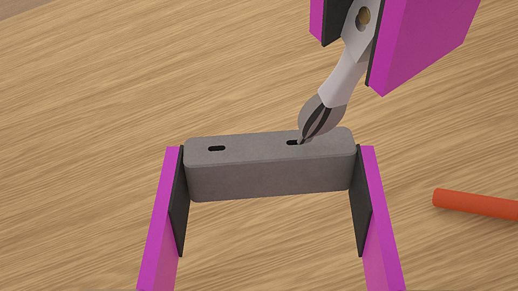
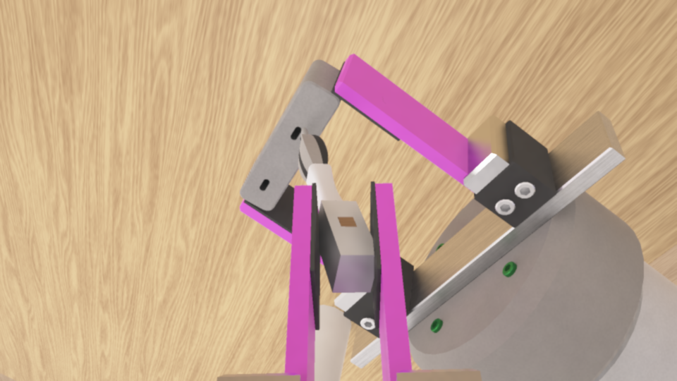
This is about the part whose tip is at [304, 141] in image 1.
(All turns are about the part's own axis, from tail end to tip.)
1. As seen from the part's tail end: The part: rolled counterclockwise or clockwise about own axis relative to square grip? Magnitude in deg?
Clockwise, 12°
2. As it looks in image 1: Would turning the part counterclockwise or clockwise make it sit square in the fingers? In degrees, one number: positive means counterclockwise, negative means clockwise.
12
